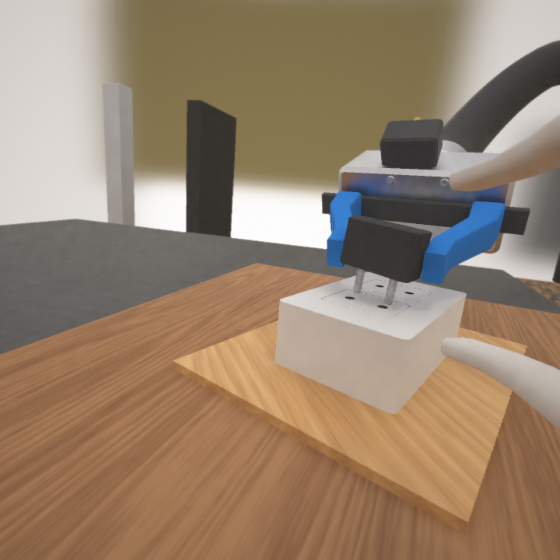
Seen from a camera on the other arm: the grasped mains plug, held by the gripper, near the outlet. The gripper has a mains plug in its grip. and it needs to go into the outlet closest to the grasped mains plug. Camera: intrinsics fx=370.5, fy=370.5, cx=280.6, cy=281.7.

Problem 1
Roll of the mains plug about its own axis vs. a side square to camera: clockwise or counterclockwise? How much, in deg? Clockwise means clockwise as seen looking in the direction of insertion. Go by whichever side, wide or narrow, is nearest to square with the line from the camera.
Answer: clockwise, 22°
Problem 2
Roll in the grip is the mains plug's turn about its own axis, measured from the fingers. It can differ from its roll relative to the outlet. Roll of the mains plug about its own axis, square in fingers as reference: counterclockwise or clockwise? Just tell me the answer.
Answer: clockwise
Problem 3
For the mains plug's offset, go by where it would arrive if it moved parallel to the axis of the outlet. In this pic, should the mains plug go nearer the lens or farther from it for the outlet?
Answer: Nearer
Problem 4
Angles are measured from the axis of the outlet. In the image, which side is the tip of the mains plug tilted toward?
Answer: Left
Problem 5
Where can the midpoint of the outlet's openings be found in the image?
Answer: [365, 302]
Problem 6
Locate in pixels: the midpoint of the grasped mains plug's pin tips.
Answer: [371, 297]
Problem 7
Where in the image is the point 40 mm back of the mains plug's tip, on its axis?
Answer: [389, 225]
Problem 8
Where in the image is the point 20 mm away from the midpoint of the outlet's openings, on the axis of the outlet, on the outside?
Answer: [371, 265]
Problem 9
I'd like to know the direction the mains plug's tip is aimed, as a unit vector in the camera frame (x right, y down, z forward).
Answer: [-0.15, 0.94, 0.31]
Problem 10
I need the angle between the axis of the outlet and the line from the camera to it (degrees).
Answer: 74°
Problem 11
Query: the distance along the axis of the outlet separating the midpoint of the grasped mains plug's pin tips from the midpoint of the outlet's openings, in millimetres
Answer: 1.2 mm
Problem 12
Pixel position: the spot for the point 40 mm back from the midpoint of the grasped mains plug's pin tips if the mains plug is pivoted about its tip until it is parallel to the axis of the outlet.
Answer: [382, 224]
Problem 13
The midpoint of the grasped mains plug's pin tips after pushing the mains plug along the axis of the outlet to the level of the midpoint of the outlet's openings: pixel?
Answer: [371, 299]
